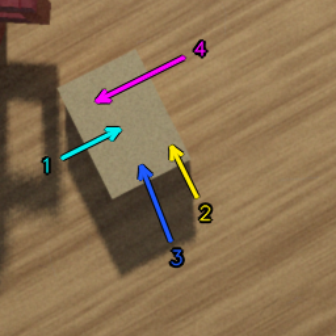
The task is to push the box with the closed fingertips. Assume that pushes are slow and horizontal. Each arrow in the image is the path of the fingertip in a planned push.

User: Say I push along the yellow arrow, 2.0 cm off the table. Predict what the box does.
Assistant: It slides, and turns counterclockwise by about 10° (seen from above).

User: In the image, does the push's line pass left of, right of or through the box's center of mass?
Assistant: Right of it

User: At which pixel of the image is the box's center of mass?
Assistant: (125, 123)

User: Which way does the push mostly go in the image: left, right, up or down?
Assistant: up
